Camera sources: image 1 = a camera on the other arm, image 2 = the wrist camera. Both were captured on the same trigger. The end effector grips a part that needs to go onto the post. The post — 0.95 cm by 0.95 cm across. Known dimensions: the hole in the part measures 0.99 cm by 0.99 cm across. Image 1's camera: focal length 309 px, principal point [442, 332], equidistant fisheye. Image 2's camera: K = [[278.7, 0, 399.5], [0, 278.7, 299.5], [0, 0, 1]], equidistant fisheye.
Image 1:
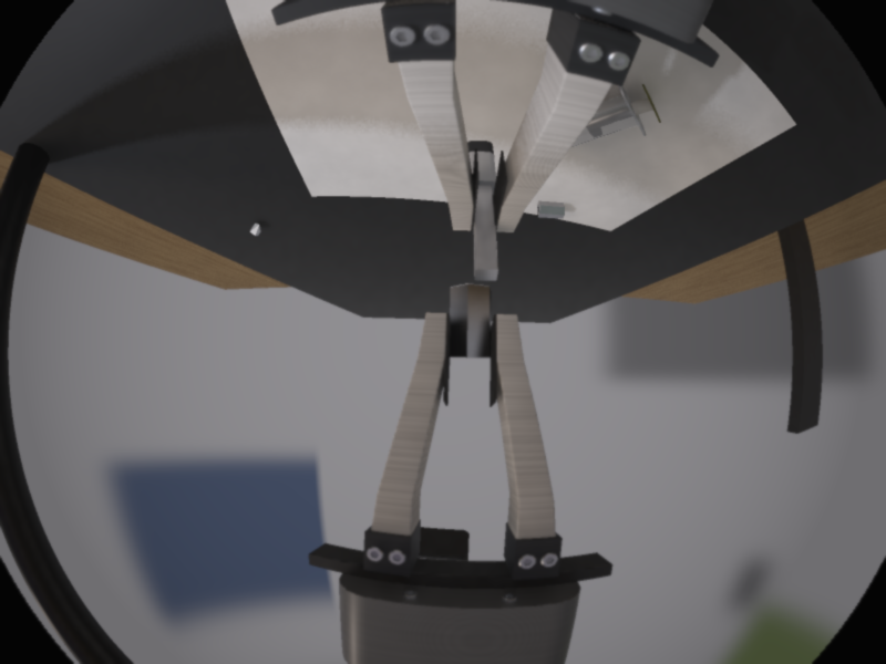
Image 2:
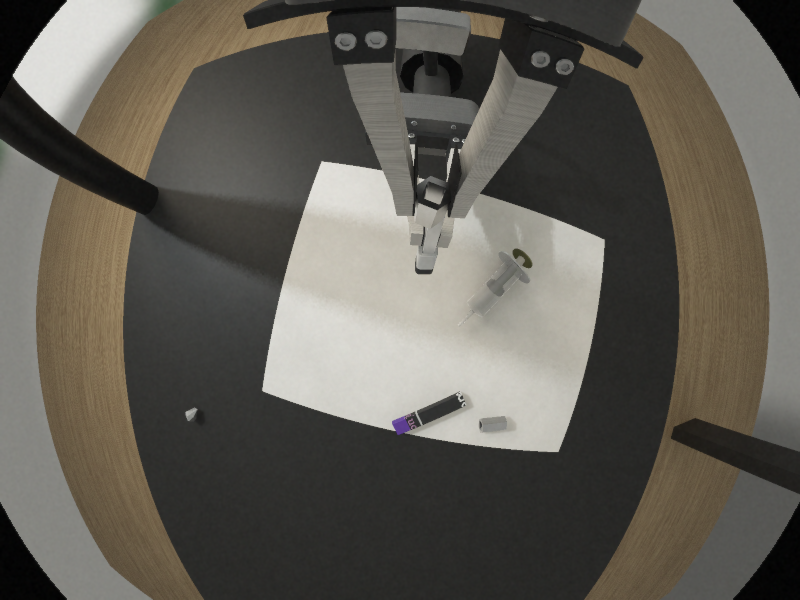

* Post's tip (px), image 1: [486, 275]
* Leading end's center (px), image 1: [471, 288]
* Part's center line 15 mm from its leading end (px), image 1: [471, 323]
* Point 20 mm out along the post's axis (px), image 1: [487, 319]
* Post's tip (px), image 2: [436, 211]
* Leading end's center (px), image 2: [427, 214]
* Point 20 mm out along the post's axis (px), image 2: [441, 190]
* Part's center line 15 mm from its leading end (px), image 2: [430, 204]
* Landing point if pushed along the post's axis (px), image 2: [427, 217]
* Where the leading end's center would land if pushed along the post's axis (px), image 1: [471, 280]
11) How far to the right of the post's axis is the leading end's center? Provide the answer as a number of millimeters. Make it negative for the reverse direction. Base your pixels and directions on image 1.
-6.5
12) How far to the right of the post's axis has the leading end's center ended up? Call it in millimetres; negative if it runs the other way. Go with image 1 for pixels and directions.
-6.5
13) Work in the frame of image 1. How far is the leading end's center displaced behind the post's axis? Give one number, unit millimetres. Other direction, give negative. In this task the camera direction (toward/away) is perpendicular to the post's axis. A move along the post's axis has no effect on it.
5.0
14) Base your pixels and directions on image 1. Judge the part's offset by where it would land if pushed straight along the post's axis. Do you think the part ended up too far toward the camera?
No
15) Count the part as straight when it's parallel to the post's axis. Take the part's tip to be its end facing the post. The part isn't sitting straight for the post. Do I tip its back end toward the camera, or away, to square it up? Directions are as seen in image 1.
Toward
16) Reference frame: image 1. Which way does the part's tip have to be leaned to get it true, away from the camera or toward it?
Away
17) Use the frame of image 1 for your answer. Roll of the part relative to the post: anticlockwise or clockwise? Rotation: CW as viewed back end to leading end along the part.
Clockwise
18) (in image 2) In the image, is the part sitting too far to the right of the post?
No
